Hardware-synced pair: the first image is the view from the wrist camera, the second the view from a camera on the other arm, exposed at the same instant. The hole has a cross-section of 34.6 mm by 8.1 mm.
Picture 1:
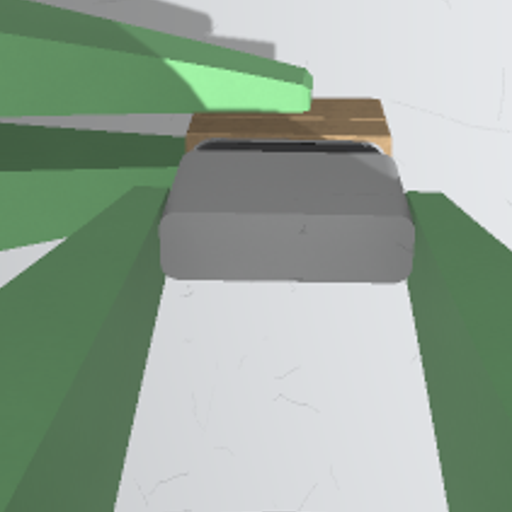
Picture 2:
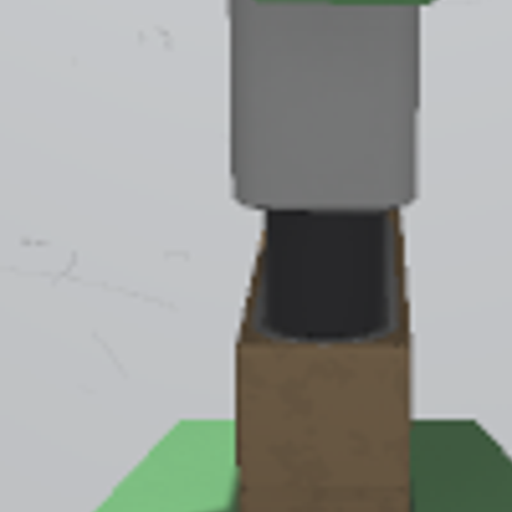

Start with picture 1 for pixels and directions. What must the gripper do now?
It's lined up and straight, so guide it straight in.
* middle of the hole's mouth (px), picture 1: (288,163)
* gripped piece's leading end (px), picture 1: (288,163)
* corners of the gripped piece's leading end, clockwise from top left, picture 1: (194,141), (383,145), (380,184), (195,181)
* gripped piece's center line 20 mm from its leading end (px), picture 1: (287,210)
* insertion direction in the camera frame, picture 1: [-0.01, -0.37, 0.93]
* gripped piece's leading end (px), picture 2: (329,265)
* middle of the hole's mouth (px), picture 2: (329,268)
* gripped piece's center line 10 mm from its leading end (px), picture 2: (329,124)
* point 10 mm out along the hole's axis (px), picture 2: (329,126)
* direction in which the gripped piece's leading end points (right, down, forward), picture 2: [0.00, 0.94, 0.33]
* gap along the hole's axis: 0.2 mm
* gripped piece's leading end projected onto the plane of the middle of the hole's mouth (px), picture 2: (329,268)
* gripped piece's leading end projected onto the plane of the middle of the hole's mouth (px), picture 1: (288,163)
